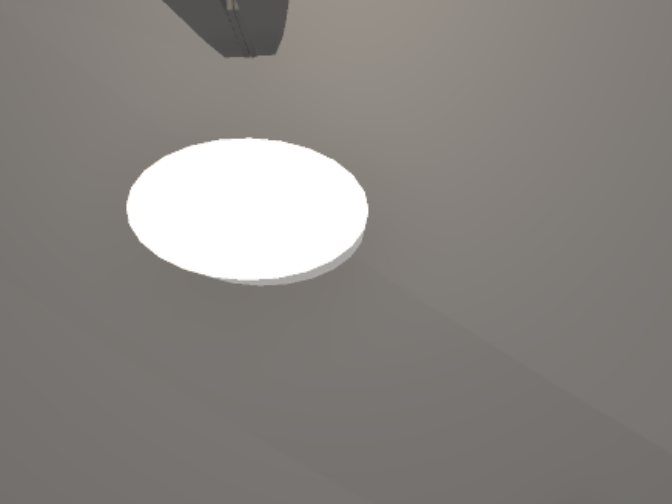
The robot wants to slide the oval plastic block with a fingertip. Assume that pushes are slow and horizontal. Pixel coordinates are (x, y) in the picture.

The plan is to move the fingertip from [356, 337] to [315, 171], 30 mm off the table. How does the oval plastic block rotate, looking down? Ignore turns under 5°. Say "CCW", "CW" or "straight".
CCW
